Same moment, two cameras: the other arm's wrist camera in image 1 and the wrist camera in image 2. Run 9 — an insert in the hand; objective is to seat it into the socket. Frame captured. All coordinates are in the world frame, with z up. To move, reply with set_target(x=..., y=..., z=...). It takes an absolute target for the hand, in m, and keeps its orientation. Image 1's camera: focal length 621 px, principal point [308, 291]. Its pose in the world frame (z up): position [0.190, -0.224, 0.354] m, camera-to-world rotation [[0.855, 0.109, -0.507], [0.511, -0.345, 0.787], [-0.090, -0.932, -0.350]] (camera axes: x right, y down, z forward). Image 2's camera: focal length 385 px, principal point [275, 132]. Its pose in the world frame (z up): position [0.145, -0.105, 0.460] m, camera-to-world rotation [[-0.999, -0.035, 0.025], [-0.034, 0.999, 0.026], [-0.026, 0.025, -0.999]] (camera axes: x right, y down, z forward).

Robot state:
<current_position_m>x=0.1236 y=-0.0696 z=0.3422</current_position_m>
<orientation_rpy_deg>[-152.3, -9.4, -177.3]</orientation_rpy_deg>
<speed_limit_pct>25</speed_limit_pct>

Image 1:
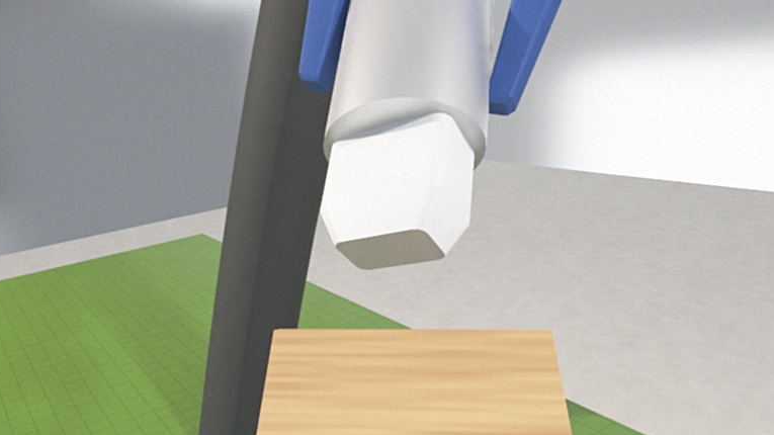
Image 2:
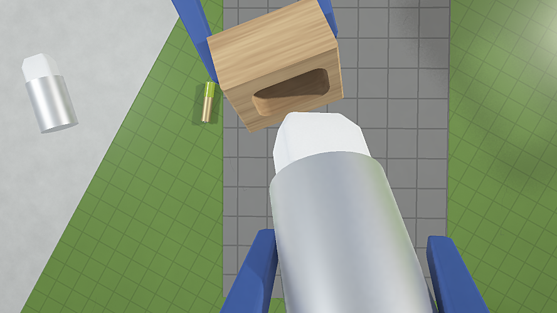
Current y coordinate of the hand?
-0.0696
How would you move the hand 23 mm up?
set_target(x=0.1236, y=-0.0696, z=0.3652)
